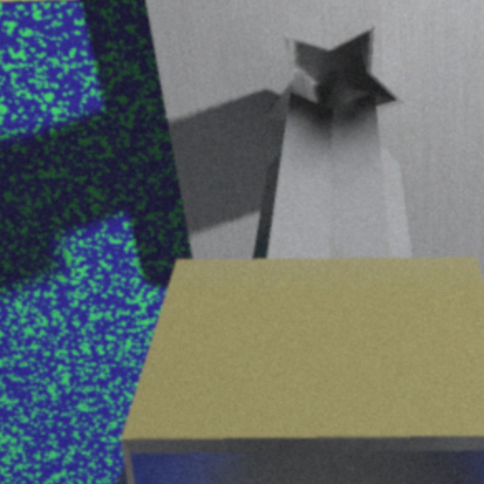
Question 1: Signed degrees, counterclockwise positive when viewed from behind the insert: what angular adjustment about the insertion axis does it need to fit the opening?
+3
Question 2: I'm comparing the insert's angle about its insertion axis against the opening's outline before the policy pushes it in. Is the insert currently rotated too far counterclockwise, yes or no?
No.
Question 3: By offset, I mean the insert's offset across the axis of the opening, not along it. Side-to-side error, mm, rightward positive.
-2.2 mm
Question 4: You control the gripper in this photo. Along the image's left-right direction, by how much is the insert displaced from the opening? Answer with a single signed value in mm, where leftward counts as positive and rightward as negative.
+2.2 mm
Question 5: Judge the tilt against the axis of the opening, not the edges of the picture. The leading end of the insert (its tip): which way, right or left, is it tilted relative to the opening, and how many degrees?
Right, 5°
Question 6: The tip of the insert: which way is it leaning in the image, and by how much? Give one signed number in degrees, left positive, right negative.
-5°
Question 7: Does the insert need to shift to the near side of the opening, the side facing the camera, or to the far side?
near
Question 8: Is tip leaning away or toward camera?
away
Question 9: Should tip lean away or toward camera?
toward
